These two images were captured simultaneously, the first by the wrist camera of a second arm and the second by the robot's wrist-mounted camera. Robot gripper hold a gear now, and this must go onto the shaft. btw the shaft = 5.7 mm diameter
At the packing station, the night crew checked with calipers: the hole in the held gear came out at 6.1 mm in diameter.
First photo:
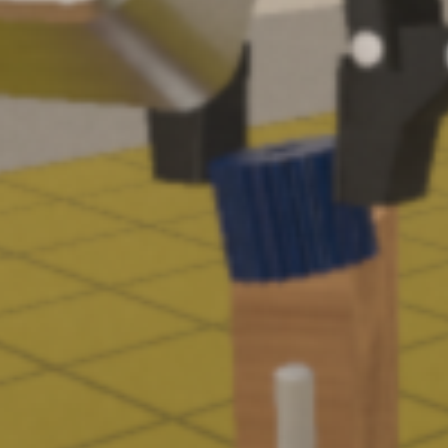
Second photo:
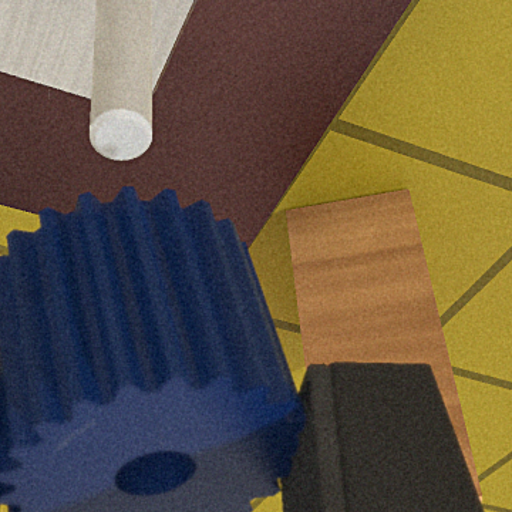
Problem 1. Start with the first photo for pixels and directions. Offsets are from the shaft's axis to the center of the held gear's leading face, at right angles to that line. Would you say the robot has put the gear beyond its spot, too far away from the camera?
Yes

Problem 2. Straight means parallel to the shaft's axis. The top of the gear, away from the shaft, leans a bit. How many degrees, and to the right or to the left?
9° to the left

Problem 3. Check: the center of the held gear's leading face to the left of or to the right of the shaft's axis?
right

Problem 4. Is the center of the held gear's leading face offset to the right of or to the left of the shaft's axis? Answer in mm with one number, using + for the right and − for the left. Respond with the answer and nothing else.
1.9

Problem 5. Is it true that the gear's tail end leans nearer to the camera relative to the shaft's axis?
no
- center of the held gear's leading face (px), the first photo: [304, 265]
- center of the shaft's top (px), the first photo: [294, 370]
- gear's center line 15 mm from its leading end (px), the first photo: [286, 167]
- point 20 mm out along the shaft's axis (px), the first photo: [291, 242]
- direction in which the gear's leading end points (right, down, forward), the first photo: [0.17, 0.97, 0.15]
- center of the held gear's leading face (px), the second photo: [114, 293]
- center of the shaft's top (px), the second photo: [120, 139]
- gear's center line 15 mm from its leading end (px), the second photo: [148, 442]
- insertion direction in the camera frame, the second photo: [0.02, -0.82, 0.57]
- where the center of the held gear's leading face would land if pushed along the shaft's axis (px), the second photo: [117, 167]
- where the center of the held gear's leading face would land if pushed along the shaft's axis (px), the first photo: [306, 364]

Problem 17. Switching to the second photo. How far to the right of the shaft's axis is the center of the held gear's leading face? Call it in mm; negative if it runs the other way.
-0.2
